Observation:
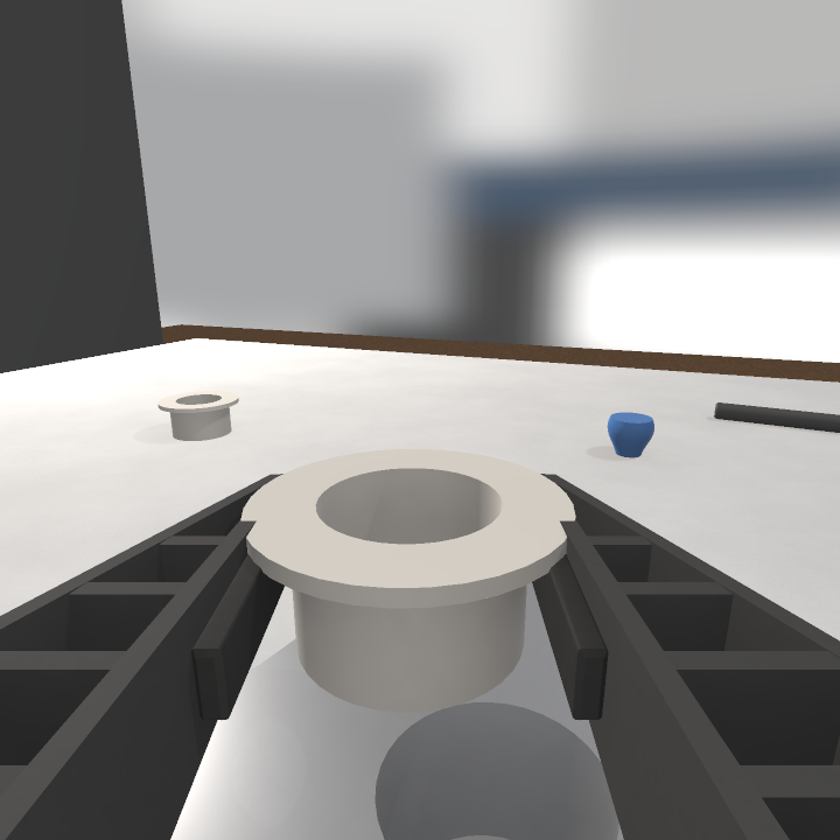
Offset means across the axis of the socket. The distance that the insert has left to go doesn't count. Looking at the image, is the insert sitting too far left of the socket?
Yes
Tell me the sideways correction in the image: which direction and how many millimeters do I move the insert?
Right, 10.4 mm
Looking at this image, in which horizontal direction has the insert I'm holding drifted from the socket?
To the left.
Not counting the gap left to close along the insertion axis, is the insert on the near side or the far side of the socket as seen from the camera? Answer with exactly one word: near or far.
far
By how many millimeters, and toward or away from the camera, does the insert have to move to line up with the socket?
8.1 mm toward the camera.
